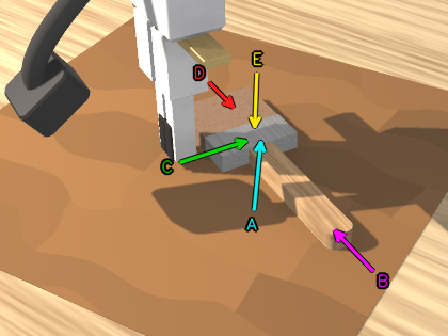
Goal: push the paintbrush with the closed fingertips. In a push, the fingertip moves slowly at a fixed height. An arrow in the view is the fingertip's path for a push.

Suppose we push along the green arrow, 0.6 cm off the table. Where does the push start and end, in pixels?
From (180, 162) to (245, 141)

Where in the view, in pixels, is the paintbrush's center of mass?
(256, 148)

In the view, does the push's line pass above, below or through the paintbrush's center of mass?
Above it

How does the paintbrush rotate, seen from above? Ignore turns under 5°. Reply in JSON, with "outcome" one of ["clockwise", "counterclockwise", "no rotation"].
{"outcome": "clockwise"}
